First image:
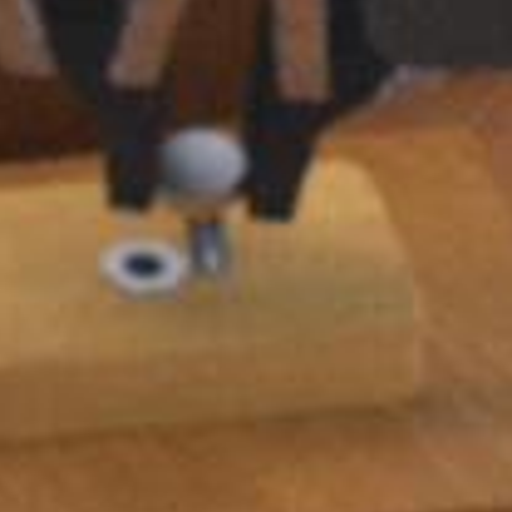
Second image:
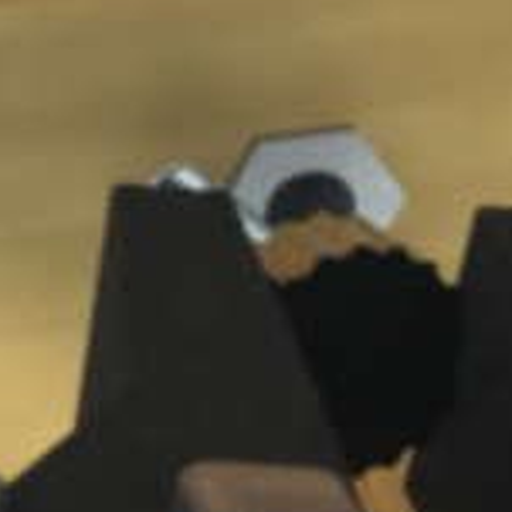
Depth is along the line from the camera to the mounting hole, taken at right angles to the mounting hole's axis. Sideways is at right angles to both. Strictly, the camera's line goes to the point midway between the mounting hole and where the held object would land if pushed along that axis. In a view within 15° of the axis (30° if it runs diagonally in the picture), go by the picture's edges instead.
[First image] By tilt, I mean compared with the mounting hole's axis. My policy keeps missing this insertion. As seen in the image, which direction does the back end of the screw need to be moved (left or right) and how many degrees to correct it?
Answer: Right, 8 degrees
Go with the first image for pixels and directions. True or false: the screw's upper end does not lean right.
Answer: true
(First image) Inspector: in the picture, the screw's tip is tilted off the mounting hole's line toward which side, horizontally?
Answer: Right
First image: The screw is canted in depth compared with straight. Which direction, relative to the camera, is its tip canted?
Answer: Away from the camera
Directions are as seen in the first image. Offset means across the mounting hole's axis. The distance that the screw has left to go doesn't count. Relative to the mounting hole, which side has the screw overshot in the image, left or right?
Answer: Right
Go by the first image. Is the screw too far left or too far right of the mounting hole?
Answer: right
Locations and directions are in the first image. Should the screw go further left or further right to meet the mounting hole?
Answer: left
